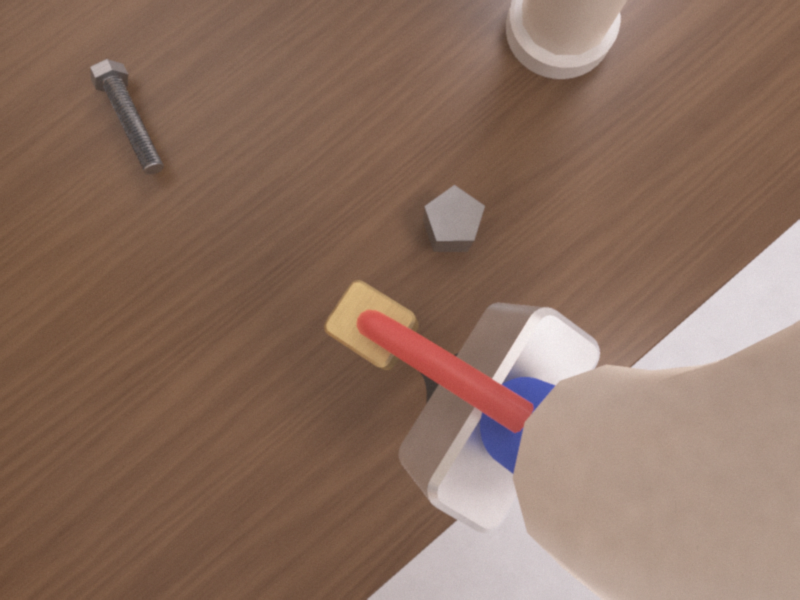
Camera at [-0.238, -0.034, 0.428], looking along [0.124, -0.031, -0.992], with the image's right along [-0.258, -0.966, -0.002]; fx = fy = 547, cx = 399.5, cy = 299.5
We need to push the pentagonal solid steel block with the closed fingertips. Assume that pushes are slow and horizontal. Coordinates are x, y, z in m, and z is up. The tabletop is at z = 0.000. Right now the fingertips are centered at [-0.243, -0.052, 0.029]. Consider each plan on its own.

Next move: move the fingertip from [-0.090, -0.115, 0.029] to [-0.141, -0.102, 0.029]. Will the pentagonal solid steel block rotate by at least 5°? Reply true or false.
false

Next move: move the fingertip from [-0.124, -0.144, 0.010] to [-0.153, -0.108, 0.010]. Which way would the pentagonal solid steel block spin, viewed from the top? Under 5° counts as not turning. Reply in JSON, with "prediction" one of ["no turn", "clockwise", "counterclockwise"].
{"prediction": "clockwise"}

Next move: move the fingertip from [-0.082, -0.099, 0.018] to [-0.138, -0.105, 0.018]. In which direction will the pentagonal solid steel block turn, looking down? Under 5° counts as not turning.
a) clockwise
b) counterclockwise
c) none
a
